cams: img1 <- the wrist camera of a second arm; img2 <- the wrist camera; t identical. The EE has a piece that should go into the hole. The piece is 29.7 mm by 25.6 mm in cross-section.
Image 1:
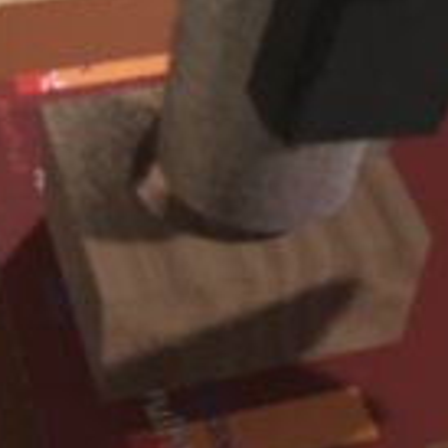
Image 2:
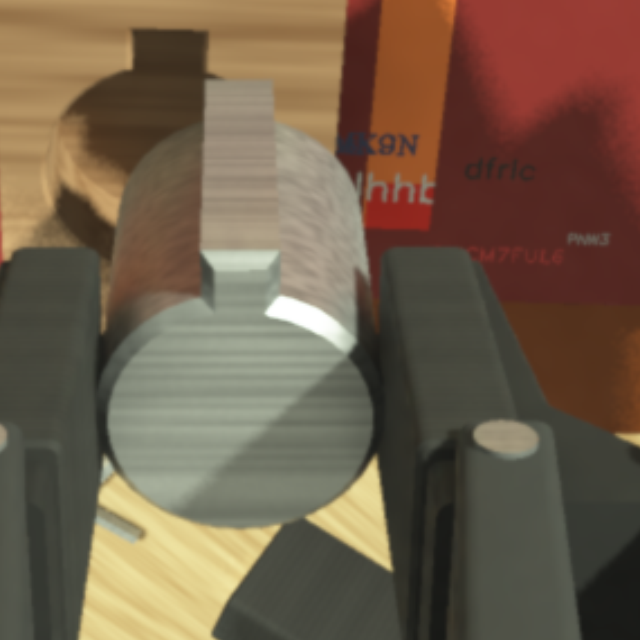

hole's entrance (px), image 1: (229, 168)
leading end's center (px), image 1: (254, 164)
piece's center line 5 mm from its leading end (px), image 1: (260, 135)
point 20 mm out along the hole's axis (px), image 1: (242, 56)
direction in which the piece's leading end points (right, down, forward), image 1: [-0.12, 0.64, 0.76]
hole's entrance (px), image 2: (165, 176)
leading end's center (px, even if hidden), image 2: (239, 221)
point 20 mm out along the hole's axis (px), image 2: (159, 279)
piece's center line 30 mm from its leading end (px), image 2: (240, 382)
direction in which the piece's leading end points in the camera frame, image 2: [0.00, -0.53, 0.85]
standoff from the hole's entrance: 8.8 mm
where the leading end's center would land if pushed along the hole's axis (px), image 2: (239, 178)
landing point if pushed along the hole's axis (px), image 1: (247, 210)

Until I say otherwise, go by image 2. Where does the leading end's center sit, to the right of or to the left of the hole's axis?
right

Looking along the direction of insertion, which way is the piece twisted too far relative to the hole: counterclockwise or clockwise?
counterclockwise

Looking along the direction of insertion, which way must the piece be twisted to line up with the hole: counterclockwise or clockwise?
clockwise

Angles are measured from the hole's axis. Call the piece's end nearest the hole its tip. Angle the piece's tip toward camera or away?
toward

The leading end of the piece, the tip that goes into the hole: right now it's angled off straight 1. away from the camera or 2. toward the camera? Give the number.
1

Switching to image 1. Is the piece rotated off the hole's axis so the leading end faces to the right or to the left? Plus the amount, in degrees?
left, 3.0 degrees

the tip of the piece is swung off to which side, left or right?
left
